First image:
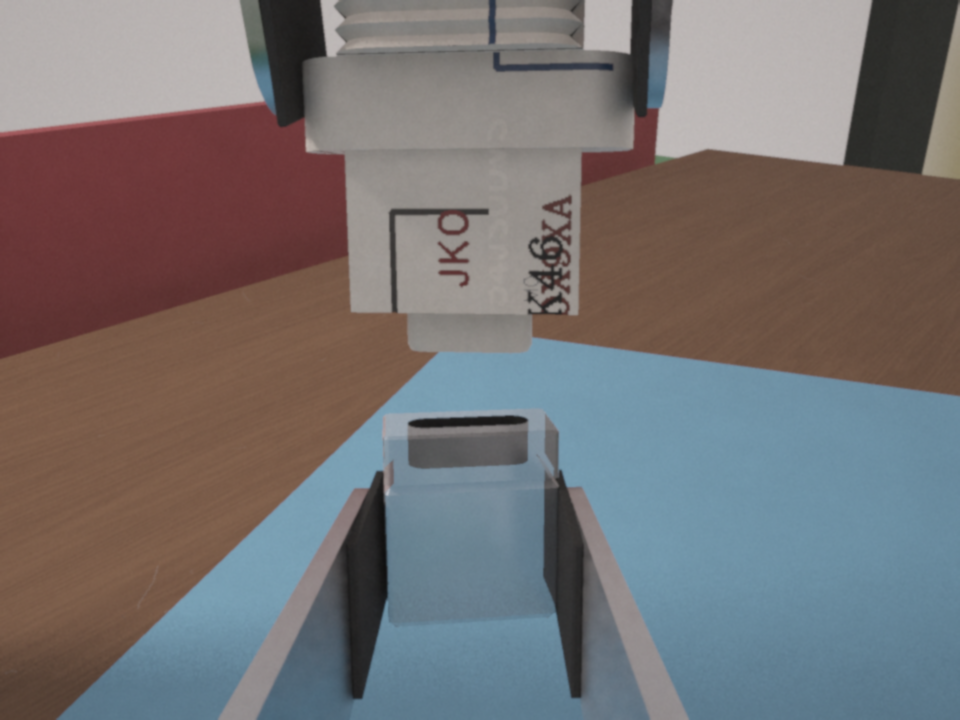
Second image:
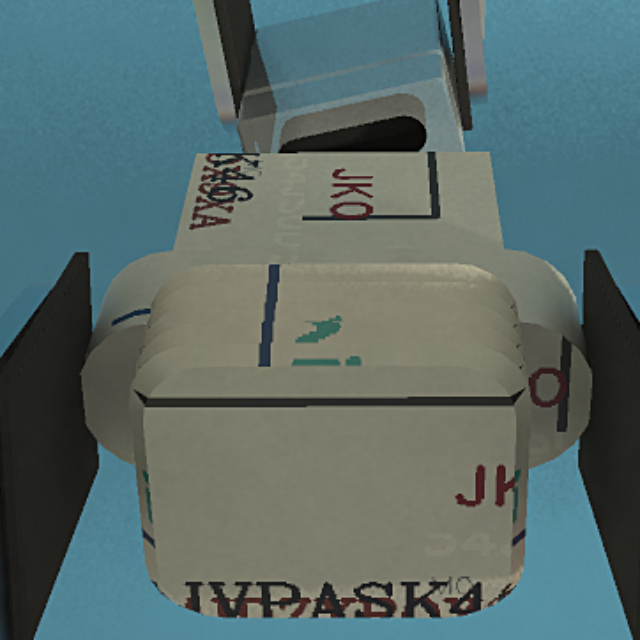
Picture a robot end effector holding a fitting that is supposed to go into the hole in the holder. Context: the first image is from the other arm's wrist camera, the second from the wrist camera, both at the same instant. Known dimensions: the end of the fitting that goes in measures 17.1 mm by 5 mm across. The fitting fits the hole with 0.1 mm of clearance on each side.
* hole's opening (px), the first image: [468, 421]
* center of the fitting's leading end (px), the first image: [469, 349]
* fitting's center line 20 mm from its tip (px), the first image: [468, 200]
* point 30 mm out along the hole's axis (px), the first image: [466, 207]
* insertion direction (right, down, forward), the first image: [0.01, 0.98, 0.21]
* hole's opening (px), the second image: [351, 147]
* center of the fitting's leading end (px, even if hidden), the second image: [344, 179]
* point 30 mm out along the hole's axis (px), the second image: [346, 294]
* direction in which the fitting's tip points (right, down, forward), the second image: [0.02, -0.43, 0.90]
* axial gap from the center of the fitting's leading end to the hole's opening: 10.9 mm
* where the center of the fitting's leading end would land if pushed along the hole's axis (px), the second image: [346, 132]
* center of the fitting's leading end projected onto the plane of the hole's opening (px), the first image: [470, 425]
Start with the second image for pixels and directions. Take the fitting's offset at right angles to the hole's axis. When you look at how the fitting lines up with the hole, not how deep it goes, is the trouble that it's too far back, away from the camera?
No
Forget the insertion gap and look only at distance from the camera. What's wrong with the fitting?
Too close to the camera.
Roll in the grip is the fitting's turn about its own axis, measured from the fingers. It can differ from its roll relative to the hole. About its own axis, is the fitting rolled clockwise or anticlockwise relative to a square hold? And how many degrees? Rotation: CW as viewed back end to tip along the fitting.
0 deg
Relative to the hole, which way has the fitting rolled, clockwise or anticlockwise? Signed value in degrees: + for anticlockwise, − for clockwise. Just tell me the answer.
-13
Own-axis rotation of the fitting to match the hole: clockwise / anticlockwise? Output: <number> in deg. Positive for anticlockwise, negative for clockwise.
13
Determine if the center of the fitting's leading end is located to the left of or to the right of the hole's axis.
left
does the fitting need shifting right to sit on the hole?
yes
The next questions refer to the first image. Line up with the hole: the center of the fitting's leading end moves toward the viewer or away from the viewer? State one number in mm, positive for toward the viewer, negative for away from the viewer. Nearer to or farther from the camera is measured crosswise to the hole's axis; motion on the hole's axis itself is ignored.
-1.9
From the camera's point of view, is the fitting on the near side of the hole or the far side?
The near side.
